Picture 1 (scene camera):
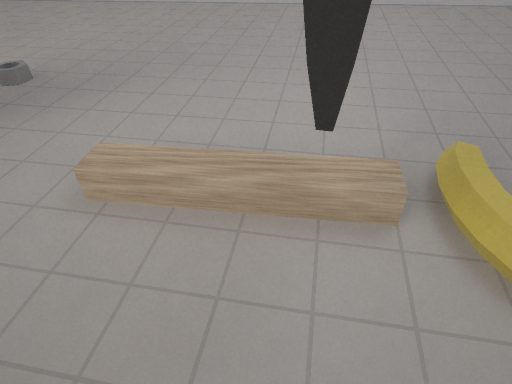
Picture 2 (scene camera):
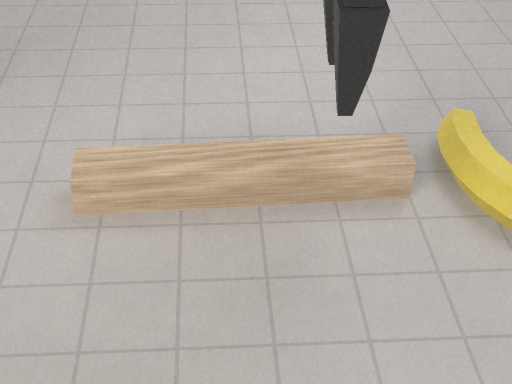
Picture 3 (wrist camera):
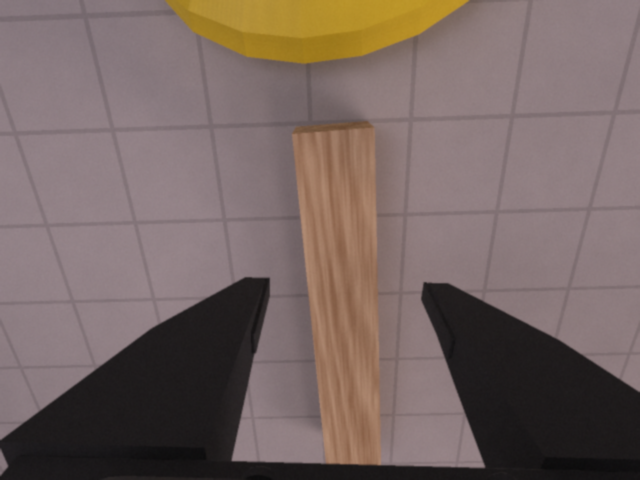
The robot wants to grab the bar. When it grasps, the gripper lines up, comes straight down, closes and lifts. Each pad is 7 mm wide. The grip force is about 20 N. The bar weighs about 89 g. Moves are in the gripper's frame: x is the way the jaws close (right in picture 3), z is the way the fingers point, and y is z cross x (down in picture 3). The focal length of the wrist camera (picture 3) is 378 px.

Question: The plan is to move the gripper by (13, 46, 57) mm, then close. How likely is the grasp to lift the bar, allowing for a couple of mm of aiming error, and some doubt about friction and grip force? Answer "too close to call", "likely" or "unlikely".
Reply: too close to call

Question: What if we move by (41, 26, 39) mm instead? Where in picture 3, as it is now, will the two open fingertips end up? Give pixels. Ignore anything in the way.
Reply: (372, 295) and (482, 298)

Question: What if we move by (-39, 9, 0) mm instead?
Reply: (153, 304) and (302, 309)
